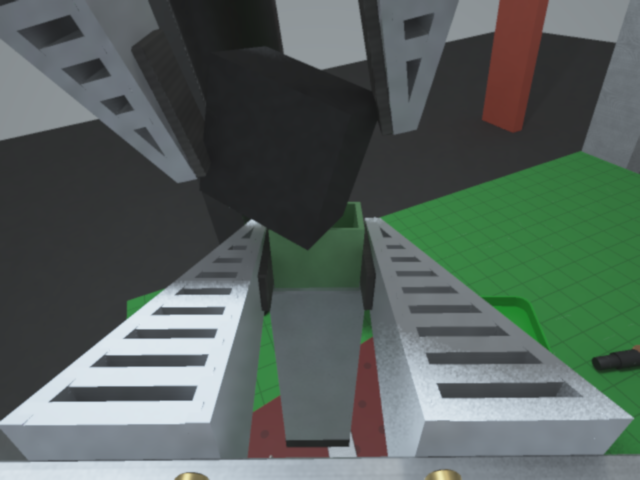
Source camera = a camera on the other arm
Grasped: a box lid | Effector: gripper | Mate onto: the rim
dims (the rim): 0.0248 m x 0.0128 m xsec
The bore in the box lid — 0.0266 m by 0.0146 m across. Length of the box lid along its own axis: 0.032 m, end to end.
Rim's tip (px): [316, 215]
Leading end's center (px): [273, 204]
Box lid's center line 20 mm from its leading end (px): [290, 131]
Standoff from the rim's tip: 6.0 mm
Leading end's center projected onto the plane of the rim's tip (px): [275, 223]
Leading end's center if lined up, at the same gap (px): [316, 196]
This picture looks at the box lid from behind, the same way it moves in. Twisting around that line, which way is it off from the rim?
Clockwise.
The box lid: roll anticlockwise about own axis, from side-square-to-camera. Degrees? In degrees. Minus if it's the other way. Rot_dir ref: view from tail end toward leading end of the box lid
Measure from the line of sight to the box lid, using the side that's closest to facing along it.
-26
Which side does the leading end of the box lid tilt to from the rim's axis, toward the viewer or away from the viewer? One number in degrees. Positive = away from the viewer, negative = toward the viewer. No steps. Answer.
-1
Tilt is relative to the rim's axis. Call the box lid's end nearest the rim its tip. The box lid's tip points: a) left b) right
a
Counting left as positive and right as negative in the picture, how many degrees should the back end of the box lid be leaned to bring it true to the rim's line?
15°
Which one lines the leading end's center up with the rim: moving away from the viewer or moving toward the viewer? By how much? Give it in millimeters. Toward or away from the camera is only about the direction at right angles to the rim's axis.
3.0 mm away
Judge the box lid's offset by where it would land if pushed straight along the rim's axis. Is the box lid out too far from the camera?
No
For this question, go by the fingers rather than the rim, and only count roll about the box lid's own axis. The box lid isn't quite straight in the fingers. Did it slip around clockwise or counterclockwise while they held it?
It slipped around clockwise, 28 degrees.
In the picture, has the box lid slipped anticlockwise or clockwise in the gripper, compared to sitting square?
clockwise
